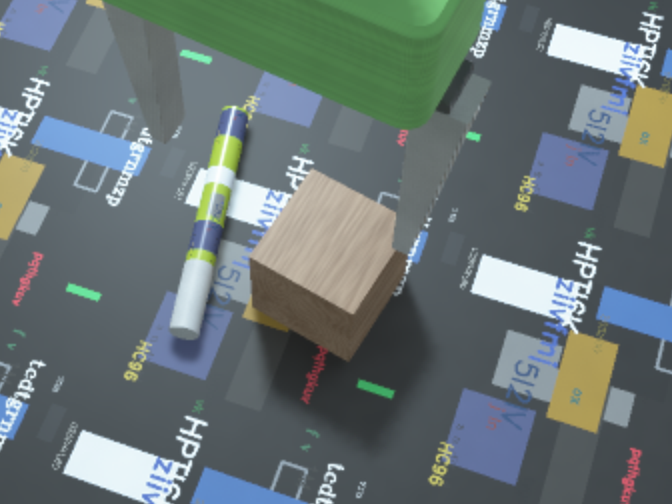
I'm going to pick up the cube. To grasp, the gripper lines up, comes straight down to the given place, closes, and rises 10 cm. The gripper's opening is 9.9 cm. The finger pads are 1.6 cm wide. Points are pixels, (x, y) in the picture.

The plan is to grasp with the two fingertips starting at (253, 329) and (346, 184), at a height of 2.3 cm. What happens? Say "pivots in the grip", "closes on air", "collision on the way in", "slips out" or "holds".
holds
